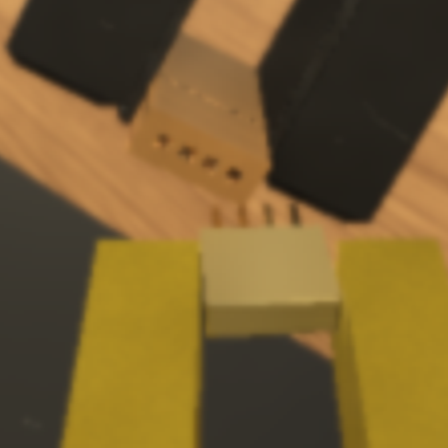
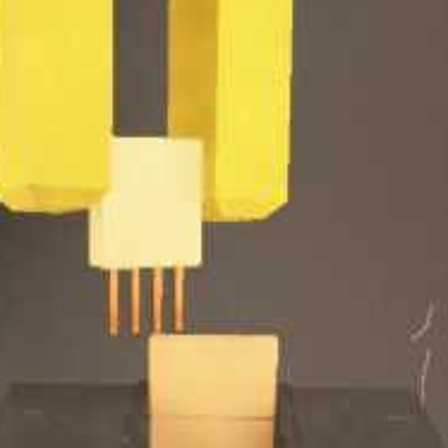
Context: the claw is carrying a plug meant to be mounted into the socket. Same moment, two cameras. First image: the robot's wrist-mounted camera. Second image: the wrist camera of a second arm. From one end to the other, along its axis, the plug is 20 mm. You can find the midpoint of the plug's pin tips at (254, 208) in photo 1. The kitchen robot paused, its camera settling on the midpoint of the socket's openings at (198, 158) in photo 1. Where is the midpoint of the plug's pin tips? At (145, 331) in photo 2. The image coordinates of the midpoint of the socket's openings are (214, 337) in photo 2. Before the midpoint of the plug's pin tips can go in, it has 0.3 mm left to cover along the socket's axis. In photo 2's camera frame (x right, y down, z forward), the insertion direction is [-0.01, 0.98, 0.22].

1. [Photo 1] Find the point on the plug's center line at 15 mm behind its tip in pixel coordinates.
(268, 289)
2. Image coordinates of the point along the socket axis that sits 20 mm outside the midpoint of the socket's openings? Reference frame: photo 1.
(200, 278)
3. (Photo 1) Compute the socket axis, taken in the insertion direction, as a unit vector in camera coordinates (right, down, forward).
[-0.03, -0.36, 0.93]
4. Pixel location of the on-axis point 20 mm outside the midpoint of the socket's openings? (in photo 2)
(217, 136)
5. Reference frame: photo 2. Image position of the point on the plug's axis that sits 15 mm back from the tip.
(146, 185)
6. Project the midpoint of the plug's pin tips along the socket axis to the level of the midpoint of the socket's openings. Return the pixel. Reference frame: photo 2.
(145, 334)
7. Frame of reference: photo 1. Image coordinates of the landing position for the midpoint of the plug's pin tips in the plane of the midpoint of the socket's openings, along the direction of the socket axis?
(253, 206)
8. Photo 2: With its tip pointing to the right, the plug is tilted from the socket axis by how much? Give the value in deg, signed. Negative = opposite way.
0
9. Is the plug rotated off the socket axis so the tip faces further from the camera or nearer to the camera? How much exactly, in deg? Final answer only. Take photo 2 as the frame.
Further, 4 degrees
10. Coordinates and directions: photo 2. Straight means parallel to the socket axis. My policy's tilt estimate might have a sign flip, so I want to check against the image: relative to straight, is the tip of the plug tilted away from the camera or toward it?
The tip is tilted away from the camera.
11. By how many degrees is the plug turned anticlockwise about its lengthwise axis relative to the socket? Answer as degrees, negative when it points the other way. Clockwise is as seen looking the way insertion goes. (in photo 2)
29
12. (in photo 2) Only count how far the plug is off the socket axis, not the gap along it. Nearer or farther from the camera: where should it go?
nearer
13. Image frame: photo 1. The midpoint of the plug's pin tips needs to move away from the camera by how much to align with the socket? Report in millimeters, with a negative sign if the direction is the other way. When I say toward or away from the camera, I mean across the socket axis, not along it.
-6
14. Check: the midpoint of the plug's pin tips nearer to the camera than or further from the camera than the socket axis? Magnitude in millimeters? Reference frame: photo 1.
Further, 6 mm
